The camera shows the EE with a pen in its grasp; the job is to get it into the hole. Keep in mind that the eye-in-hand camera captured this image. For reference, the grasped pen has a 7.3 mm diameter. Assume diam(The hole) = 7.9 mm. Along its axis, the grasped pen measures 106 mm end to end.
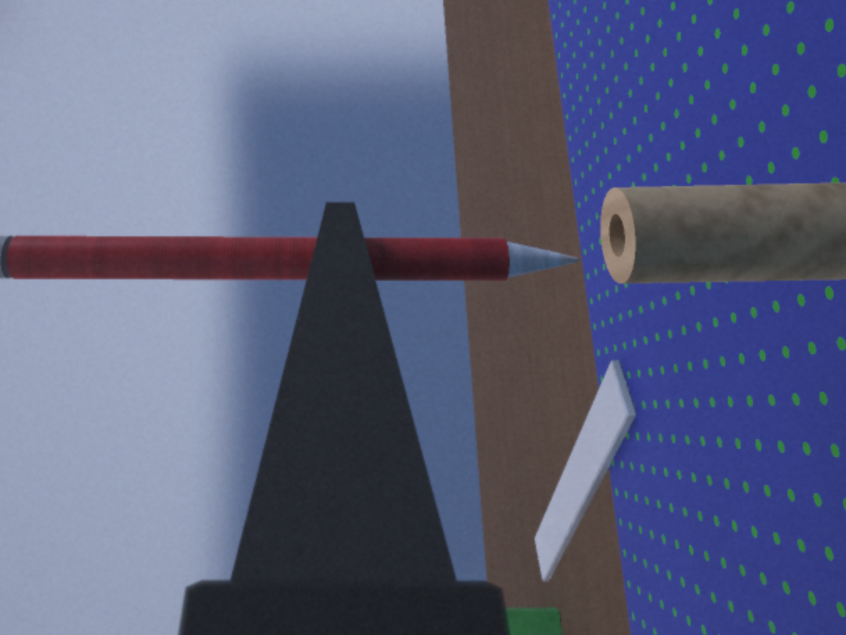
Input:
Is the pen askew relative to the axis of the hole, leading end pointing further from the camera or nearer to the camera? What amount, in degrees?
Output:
Further, 2 degrees
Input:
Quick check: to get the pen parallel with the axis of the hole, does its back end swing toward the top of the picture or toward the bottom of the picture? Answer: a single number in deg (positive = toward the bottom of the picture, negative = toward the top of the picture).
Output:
+1
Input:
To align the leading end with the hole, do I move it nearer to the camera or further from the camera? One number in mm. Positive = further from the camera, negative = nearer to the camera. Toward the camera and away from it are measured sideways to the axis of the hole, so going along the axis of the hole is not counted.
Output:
+10
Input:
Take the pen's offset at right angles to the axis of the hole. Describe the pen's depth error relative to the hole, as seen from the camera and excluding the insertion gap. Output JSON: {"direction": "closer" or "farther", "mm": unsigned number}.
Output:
{"direction": "closer", "mm": 10}
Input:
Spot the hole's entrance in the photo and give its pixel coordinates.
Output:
(616, 235)
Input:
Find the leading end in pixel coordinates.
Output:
(577, 259)
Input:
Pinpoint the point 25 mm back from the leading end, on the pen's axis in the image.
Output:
(432, 259)
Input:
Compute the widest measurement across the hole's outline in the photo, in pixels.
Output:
43 px
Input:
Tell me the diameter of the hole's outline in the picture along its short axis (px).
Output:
15 px
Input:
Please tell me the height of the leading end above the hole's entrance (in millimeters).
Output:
10 mm
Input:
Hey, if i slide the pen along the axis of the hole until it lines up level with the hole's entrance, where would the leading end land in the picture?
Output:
(638, 258)
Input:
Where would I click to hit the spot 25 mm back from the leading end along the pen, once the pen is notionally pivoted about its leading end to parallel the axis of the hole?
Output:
(431, 262)
